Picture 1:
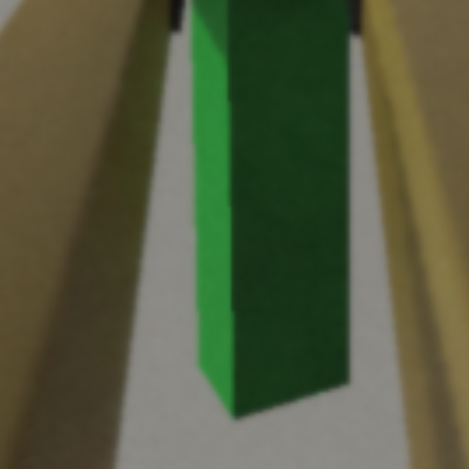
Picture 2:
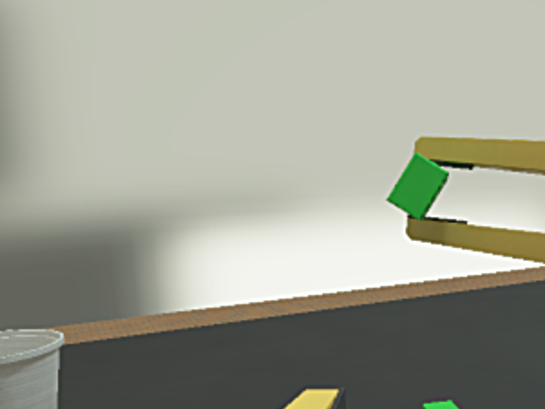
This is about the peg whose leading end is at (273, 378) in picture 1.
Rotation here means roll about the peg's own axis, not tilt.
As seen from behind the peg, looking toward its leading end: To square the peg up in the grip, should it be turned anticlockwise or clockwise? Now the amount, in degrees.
Clockwise, 25 degrees

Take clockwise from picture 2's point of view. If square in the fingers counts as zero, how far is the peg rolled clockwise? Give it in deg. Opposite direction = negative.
25
